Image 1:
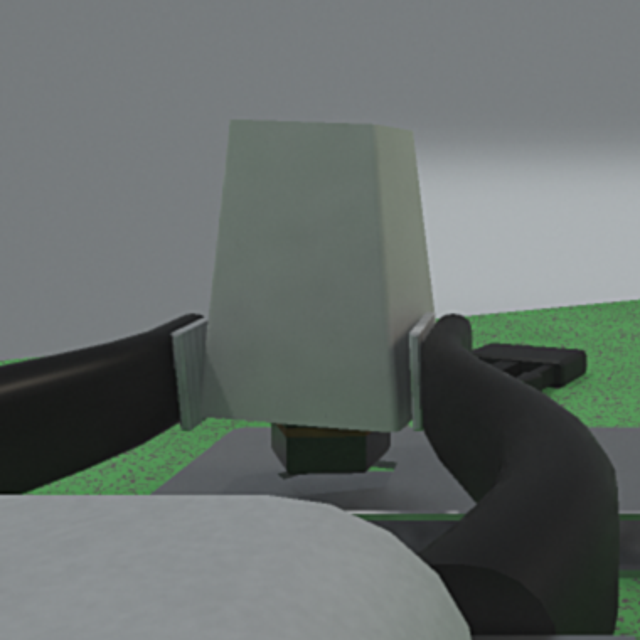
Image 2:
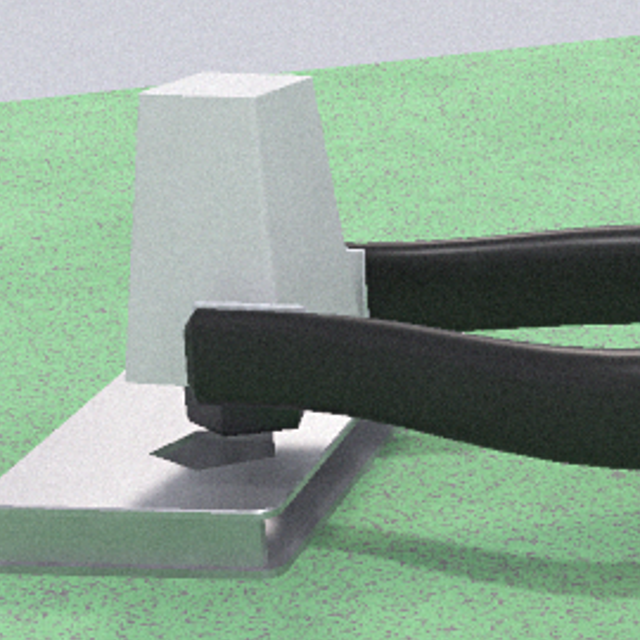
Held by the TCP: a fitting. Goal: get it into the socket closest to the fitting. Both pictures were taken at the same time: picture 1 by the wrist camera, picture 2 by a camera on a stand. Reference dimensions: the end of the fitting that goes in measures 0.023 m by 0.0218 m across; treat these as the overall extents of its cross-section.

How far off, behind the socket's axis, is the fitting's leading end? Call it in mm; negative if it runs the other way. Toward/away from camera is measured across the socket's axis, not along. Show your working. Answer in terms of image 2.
Image 2: leading end at [252, 420], socket at [218, 448]
Image 1: leading end at [330, 458], socket at [340, 474]
Let g be the gap along the axis, d the offset away from image 2's camera, and s the offset to the right in image 2
s ≈ 6.7 mm
In image 2 it looks 4.7 mm out along the axis: 0.95 g + 0.31 d = 4.7
In image 1 it looks -1.7 mm across the axis (right is positive): 1.0 d + 0.08 s = -1.7
Solving: g = 5.7 mm, d = -2.2 mm
=> -2.2

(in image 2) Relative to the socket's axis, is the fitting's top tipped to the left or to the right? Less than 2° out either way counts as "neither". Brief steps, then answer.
Leading end at [252, 420]
50 mm back along its center line: [232, 154]
If it were straight, that would be at [227, 156]
The difference has a component of 4.9 px to the right
At about 5.64 px/mm, that's 4.9 / 5.64 = 0.9 mm
Its top leans asin(0.9 / 50) = 1° that way, so its leading end points to the left
=> neither

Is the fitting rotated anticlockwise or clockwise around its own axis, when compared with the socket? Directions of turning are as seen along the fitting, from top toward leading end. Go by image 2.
Clockwise

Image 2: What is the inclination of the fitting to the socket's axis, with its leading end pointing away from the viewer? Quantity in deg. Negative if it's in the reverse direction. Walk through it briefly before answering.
If it were straight, the fitting would be seen about 73° from end-on
It's seen about 75° from end-on
Its top leans 75 - 73 = 2° away from the viewer, so its leading end points toward the viewer
=> -2
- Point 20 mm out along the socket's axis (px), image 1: [335, 378]
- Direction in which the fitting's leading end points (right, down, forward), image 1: [-0.04, 0.98, 0.21]
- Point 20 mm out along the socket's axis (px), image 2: [208, 346]
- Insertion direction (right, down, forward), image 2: [0.02, 0.93, 0.36]
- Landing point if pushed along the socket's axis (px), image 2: [254, 449]
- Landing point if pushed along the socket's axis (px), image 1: [331, 485]

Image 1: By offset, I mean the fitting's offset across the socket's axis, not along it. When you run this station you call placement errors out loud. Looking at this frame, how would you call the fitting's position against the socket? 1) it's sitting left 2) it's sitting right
1

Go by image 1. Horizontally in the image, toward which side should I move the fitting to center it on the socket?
The right.
